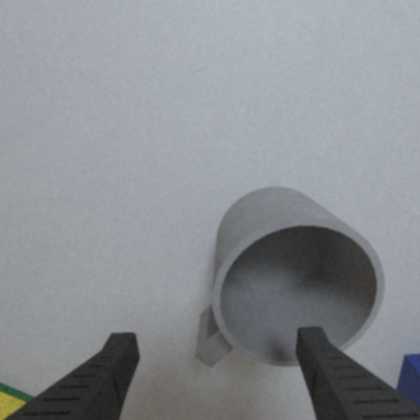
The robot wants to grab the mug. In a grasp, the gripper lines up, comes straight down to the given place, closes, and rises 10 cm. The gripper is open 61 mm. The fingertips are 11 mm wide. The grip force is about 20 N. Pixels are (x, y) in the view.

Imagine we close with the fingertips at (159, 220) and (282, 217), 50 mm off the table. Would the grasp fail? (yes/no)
yes
